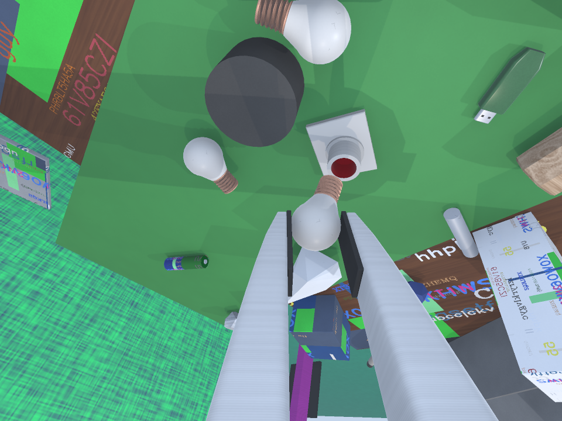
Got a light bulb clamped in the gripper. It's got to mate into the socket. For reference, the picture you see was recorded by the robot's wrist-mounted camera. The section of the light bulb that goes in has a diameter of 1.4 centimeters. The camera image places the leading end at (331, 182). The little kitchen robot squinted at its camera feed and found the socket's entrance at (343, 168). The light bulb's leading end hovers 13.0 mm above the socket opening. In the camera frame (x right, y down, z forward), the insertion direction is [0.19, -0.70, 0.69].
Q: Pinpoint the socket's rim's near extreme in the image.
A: (344, 157)

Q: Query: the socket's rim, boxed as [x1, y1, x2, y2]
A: [331, 158, 356, 178]

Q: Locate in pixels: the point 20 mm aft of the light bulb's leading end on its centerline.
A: (321, 210)

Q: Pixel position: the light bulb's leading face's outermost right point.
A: (342, 185)

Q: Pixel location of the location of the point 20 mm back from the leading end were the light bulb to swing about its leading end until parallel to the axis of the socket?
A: (329, 206)

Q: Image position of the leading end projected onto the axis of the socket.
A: (342, 182)

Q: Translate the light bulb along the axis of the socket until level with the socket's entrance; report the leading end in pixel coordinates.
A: (332, 168)

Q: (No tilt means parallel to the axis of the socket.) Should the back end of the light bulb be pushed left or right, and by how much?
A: Right, 12°

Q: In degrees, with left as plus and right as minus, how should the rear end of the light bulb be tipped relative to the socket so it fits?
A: -12°

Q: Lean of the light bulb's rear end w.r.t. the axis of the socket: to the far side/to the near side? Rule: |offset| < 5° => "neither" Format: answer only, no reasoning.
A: Far side

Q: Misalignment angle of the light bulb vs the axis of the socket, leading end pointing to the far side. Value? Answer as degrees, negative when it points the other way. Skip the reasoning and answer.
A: -12

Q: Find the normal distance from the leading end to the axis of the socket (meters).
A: 0.0064
